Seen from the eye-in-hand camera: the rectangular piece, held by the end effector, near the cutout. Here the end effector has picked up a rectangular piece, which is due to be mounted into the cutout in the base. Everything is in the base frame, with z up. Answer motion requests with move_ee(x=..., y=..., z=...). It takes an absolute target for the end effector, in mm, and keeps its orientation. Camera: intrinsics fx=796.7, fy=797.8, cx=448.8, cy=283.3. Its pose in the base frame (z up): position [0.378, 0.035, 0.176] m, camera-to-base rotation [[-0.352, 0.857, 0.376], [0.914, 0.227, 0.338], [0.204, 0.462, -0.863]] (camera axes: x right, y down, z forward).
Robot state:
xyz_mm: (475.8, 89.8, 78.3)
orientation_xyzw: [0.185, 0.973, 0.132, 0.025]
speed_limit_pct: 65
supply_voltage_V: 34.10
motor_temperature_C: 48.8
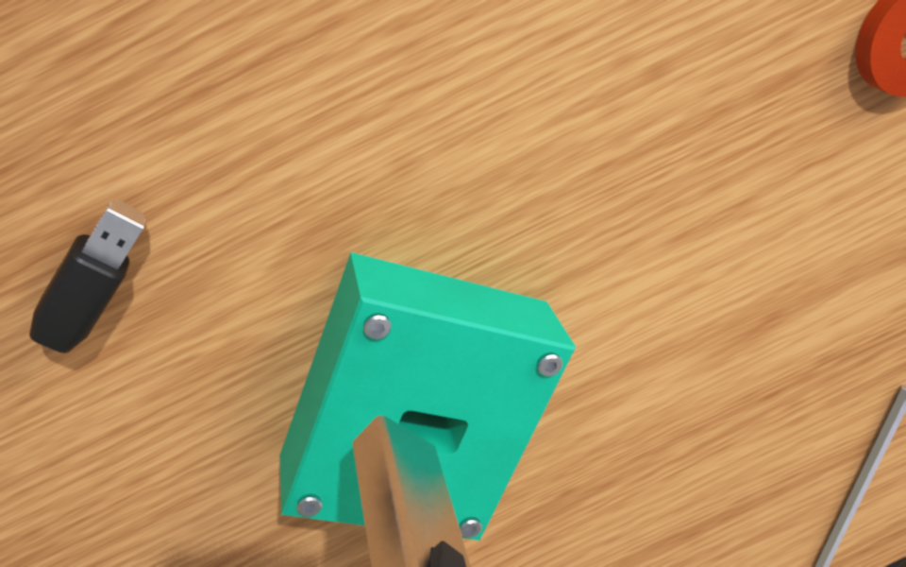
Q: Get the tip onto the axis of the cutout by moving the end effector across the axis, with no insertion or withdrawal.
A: move_ee(x=483.9, y=105.0, z=78.3)
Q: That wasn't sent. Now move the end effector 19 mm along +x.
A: move_ee(x=494.8, y=89.8, z=78.3)
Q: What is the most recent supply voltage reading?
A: 34.10 V
